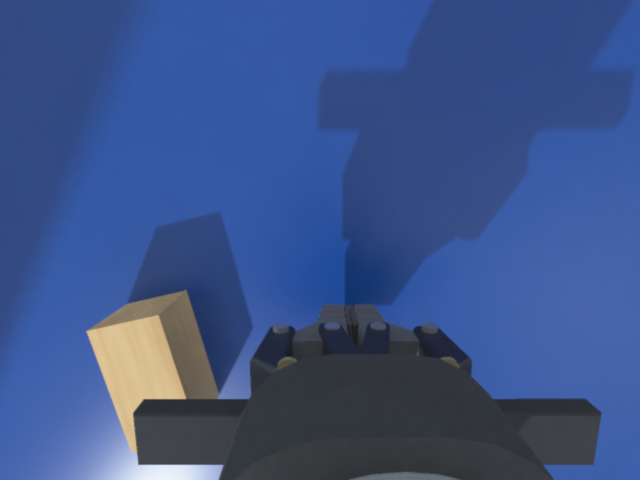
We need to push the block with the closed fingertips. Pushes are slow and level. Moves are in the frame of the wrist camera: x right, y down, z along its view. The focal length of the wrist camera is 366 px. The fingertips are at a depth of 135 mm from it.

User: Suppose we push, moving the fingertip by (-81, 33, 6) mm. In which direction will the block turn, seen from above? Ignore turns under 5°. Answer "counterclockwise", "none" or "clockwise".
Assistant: clockwise
